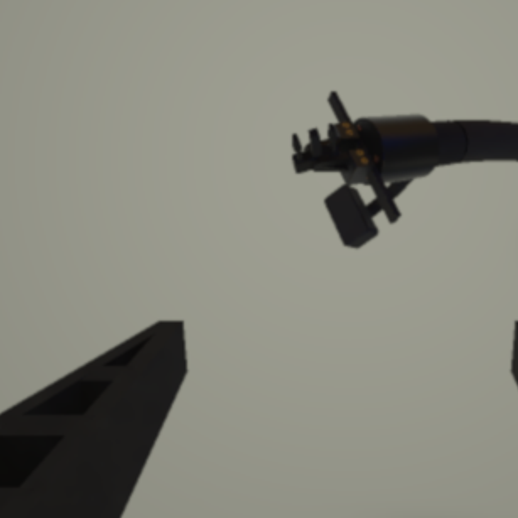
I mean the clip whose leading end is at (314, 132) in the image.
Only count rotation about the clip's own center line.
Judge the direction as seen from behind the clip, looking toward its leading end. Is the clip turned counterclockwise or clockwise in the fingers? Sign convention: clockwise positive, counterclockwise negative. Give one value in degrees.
-3
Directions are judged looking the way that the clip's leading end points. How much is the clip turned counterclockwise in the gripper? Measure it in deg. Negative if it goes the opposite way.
3
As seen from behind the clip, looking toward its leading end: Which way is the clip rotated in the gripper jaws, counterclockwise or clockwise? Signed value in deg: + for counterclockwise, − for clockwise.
3
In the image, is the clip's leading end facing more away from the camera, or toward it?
toward
